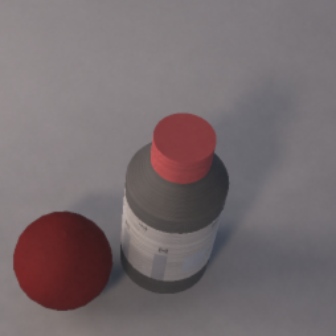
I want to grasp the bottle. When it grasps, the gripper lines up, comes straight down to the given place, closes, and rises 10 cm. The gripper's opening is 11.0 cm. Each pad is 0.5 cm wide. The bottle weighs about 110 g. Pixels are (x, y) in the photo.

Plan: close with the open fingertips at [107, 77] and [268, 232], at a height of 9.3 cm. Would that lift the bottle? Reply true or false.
true
